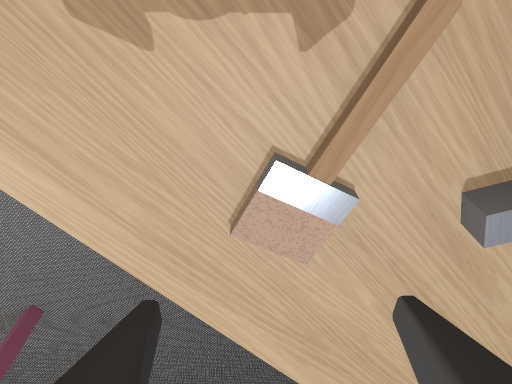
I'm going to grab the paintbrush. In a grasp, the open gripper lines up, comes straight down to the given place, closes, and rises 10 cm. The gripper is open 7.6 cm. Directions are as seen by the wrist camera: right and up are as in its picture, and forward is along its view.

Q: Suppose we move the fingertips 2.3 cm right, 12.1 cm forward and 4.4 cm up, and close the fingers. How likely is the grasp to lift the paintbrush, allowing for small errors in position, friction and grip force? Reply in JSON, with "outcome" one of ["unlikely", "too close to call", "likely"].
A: {"outcome": "too close to call"}

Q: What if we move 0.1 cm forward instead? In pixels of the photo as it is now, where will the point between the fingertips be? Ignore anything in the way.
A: (278, 307)
